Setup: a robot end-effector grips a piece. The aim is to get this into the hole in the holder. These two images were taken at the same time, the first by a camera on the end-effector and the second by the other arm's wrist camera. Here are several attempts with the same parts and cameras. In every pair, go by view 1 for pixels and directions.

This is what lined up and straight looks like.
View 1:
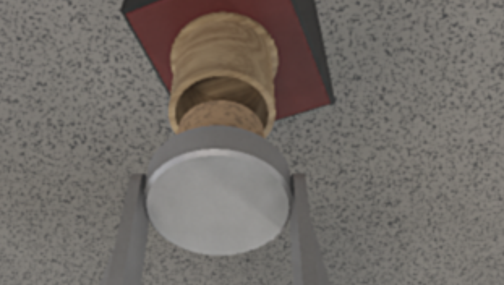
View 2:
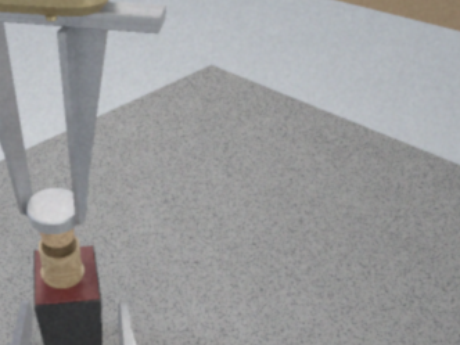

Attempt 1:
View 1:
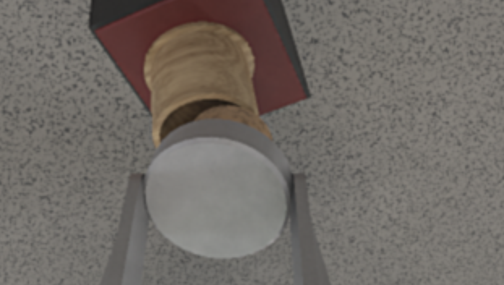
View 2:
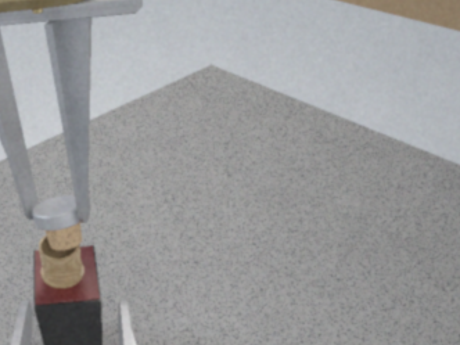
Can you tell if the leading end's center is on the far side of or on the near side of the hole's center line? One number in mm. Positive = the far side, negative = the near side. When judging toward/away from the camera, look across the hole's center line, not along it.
0
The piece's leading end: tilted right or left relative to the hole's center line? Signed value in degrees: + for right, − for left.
+12
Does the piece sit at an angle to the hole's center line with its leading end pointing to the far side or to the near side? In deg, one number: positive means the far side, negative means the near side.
+16
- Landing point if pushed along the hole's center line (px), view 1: (228,132)
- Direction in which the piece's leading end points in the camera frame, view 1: [0.11, -0.56, 0.82]

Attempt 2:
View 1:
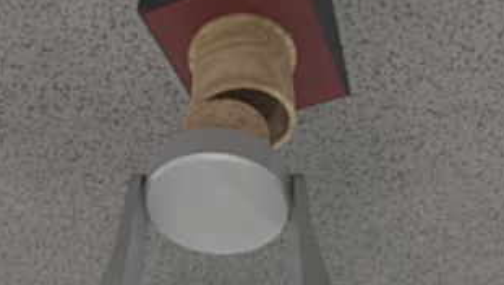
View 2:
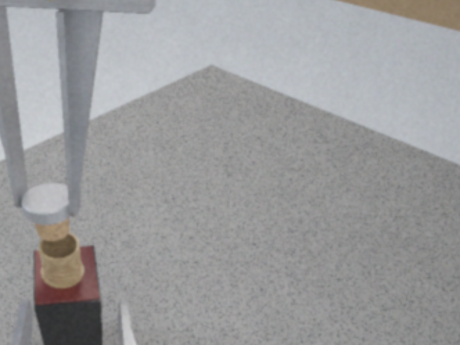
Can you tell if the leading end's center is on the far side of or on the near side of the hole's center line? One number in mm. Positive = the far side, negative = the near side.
-5
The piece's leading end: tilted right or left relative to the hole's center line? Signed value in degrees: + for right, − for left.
+4
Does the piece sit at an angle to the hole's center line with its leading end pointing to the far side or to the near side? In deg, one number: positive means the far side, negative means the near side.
+5
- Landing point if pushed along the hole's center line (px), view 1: (225,110)
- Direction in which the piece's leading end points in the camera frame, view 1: [0.06, -0.71, 0.70]

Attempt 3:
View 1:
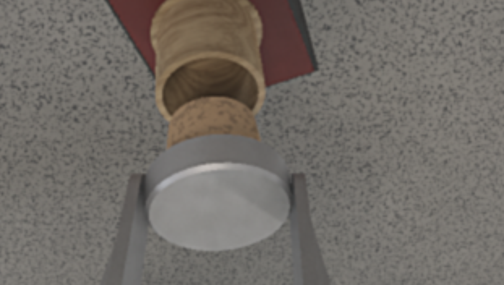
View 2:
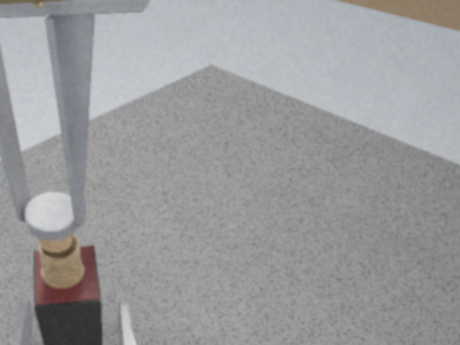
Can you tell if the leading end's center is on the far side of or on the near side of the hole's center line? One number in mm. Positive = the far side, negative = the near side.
+4
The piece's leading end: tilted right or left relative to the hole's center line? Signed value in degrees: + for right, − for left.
-1
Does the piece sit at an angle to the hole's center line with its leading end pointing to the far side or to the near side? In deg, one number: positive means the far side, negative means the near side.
-3
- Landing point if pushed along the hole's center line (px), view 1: (210,105)
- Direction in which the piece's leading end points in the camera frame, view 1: [-0.09, -0.79, 0.61]
